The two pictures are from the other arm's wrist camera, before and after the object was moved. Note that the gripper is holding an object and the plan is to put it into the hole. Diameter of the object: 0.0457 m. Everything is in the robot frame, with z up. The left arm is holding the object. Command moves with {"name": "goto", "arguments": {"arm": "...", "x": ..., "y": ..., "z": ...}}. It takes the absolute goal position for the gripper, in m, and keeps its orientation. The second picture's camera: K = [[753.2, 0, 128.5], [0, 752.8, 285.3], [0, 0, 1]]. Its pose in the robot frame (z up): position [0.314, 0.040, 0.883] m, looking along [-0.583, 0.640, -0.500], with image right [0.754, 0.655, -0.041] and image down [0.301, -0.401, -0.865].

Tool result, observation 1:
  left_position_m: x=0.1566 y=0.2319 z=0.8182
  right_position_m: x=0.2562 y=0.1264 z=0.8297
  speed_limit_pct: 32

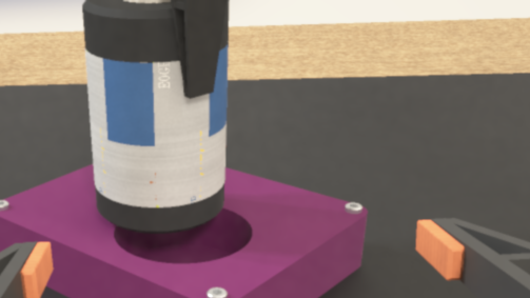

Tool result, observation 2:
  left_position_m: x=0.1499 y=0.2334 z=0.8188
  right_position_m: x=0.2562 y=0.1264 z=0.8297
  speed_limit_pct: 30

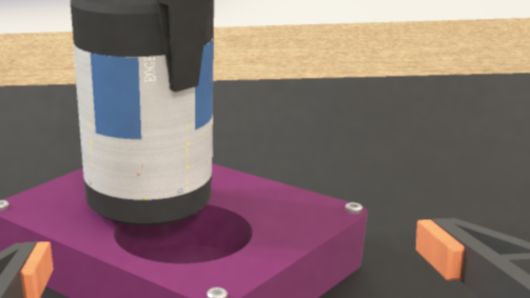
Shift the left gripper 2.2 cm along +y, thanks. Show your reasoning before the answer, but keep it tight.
Now at x=0.1499 y=0.2334 z=0.8188
Move by x=0.0000 y=0.0220 z=0.0000
x: 0.1499 + 0.0000 = 0.1499
y: 0.2334 + 0.0220 = 0.2554
z: 0.8188 + 0.0000 = 0.8188
Final answer: {"name": "goto", "arguments": {"arm": "left", "x": 0.1499, "y": 0.2554, "z": 0.8188}}

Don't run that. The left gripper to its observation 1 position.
{"name": "goto", "arguments": {"arm": "left", "x": 0.1566, "y": 0.2319, "z": 0.8182}}
